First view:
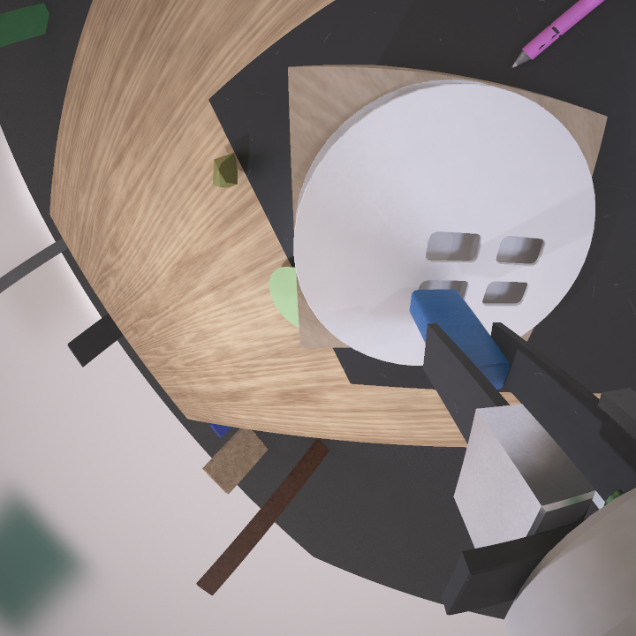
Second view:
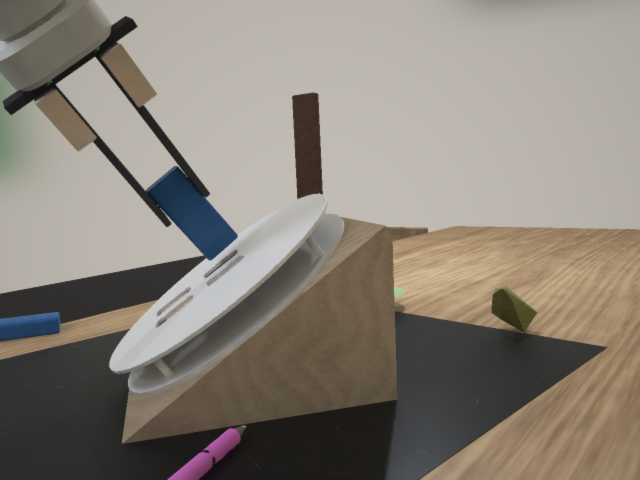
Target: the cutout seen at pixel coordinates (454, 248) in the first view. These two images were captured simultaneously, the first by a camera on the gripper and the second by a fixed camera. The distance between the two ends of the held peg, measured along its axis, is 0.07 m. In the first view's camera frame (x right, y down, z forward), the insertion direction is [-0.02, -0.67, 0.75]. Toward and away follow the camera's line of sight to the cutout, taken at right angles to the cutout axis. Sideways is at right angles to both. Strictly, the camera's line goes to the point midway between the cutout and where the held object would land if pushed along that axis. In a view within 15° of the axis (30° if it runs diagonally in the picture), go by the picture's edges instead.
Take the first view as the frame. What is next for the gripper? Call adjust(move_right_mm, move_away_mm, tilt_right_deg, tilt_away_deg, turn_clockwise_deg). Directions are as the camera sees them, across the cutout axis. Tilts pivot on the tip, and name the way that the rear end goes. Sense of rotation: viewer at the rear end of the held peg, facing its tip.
adjust(25.2, -20.7, -7, 5, 0)
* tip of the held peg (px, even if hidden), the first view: (433,300)
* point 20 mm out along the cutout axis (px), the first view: (465,267)
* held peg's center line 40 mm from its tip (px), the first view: (457,340)
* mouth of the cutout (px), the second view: (225,270)
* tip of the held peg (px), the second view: (222,247)
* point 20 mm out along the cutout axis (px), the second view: (207,249)
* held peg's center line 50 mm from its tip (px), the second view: (179,199)
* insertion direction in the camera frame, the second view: [0.58, 0.77, 0.25]
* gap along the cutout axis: 9.6 mm
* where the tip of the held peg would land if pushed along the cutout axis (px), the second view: (230,256)
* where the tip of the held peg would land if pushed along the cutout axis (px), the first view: (429,291)
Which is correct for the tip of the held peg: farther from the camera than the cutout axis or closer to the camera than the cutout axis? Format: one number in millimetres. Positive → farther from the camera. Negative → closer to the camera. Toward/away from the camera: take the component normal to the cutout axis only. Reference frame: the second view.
31.2
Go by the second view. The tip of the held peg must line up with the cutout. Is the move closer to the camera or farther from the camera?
closer
